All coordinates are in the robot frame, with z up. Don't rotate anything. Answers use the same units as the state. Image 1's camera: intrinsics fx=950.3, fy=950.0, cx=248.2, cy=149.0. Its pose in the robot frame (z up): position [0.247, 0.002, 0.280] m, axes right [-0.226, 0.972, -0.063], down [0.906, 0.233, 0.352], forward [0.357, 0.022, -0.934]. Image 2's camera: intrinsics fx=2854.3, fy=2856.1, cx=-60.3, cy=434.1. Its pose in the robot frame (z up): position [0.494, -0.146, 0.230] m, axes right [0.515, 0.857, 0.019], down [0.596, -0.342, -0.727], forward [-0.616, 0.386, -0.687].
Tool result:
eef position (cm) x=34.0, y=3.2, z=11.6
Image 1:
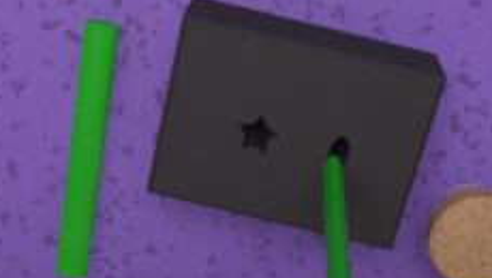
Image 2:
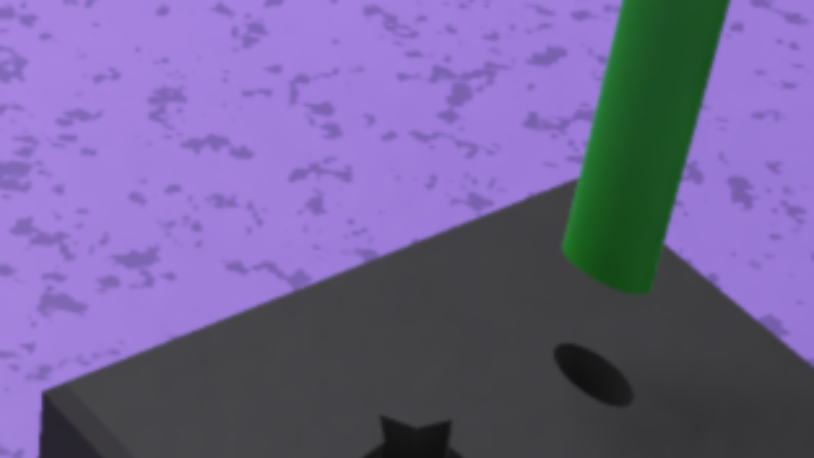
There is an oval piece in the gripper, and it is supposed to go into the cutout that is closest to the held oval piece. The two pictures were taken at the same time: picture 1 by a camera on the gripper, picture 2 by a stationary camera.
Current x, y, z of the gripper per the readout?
x=34.0, y=3.2, z=11.6
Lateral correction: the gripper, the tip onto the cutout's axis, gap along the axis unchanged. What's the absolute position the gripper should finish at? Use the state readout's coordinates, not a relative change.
x=34.0, y=3.4, z=11.6
